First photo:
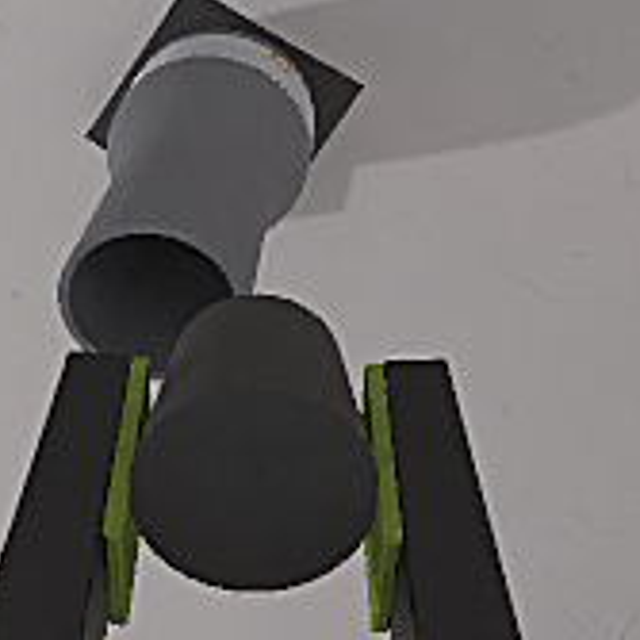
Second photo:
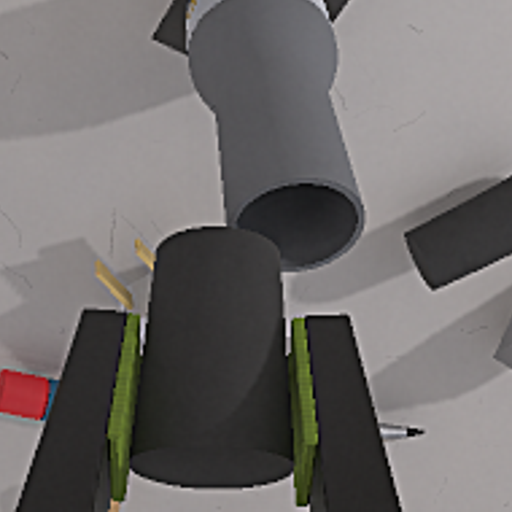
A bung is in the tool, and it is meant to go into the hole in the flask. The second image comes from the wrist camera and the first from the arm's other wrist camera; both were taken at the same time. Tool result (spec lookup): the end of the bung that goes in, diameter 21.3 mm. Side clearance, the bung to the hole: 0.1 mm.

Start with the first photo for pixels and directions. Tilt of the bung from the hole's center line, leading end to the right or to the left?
Left
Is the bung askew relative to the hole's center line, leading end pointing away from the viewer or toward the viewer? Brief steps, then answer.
If it were straight, the bung would be seen about 32° from end-on
It's seen about 19° from end-on
Its rear end leans 32 - 19 = 13° toward the viewer, so its leading end points away from the viewer
Answer: Away
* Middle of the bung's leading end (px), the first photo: (257, 369)
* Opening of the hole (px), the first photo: (151, 305)
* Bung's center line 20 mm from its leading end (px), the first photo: (255, 427)
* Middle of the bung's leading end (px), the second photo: (217, 258)
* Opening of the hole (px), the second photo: (296, 227)
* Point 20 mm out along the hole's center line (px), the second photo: (313, 310)
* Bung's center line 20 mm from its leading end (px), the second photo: (214, 364)
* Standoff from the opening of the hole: 9.6 mm
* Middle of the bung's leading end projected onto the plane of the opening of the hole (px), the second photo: (214, 219)
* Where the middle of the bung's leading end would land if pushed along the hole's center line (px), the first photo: (263, 332)
